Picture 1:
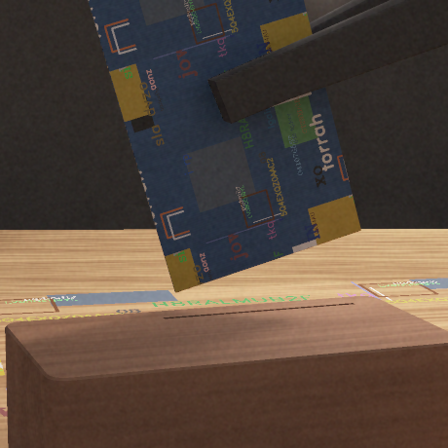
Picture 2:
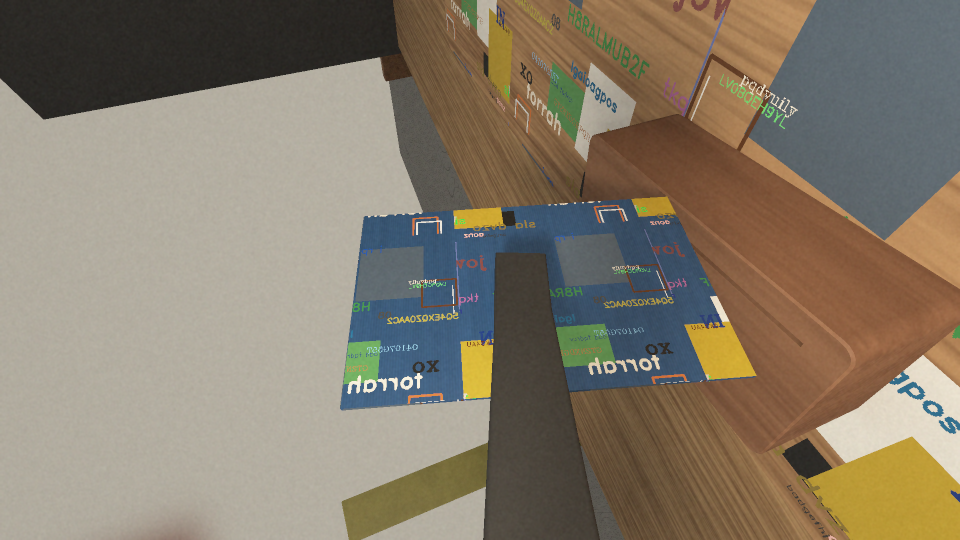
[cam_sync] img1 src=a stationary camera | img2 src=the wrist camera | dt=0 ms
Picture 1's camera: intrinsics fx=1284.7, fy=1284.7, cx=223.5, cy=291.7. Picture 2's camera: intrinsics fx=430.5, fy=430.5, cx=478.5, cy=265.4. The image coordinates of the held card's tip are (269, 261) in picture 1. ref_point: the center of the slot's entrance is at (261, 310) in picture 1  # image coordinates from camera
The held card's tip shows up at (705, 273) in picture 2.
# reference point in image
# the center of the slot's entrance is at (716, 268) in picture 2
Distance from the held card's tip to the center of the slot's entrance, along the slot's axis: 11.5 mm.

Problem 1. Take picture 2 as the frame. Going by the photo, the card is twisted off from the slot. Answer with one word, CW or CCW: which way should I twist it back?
CCW
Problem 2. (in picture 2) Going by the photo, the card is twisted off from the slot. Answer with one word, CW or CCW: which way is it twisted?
CW
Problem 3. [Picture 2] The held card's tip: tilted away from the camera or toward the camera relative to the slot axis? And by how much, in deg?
toward, 8 degrees
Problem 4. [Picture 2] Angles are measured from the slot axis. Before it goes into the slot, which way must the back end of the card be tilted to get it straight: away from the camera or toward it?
The back end must be tilted 8° toward the camera.
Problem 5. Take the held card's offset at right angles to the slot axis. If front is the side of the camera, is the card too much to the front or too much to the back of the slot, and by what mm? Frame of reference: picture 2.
Too much to the front, 9.6 mm.
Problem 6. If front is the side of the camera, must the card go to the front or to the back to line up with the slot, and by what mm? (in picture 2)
To the back, 9.6 mm.
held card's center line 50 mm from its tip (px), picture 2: (503, 287)
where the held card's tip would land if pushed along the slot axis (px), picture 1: (268, 302)
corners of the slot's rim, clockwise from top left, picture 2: (656, 211), (799, 340), (796, 343), (655, 215)
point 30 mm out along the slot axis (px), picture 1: (263, 198)
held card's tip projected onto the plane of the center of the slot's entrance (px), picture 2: (742, 260)
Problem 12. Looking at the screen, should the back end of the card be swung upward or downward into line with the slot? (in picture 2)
downward
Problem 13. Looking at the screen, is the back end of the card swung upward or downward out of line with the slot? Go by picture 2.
upward
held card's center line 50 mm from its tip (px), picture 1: (220, 82)
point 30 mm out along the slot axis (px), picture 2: (622, 301)
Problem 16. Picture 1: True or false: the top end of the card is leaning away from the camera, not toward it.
False
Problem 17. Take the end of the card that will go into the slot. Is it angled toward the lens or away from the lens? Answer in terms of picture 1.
Away from the lens
